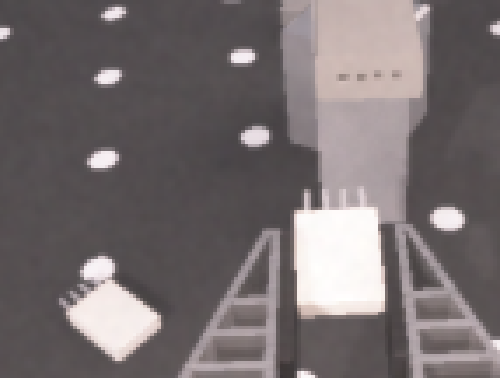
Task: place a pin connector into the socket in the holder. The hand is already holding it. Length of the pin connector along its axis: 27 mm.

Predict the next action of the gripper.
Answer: Swing the pin connector's back end 6.7 degrees closer to the camera, pivoting on its leading end. Move the pin connector 8 mm right and 13 mm closer to the camera. Then push it straight in.
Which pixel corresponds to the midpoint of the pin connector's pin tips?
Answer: (333, 191)
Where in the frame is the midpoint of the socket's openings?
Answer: (369, 76)
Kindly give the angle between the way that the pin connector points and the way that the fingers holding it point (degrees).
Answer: 6.8 degrees
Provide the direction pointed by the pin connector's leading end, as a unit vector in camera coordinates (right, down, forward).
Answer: [-0.06, -0.80, 0.59]
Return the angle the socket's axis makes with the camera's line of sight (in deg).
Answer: 33.5 degrees
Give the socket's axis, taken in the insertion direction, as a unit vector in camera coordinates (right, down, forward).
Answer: [-0.03, -0.73, 0.68]
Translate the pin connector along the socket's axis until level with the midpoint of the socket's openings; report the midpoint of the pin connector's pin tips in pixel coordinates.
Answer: (331, 133)
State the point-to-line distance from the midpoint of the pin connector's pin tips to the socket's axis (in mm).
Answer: 16 mm
